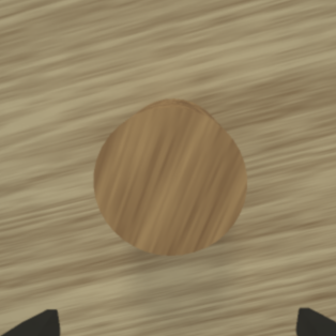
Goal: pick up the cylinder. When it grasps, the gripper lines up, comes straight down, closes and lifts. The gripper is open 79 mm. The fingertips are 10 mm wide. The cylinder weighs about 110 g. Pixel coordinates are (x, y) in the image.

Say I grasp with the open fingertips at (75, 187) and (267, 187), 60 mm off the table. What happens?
It's held firmly, and lifts cleanly.
